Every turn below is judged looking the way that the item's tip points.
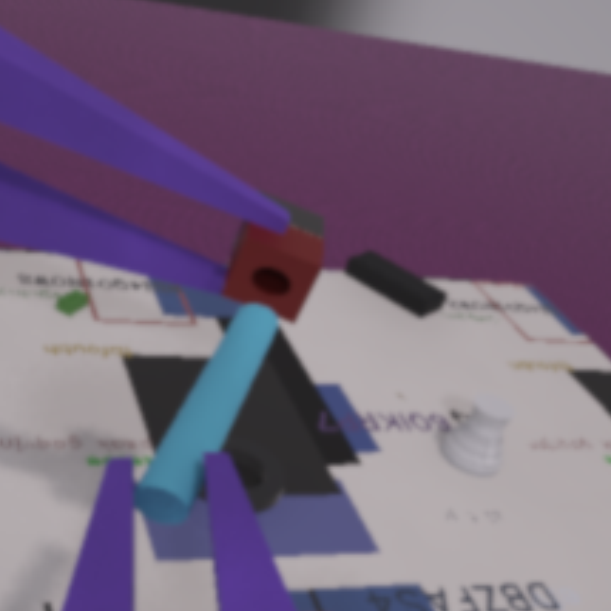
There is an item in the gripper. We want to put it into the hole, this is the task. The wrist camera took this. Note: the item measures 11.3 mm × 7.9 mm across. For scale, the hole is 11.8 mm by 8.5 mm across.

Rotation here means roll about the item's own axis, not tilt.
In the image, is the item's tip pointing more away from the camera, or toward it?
away
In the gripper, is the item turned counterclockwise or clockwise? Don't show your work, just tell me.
clockwise
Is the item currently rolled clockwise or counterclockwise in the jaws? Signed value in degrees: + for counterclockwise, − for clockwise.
-13.2
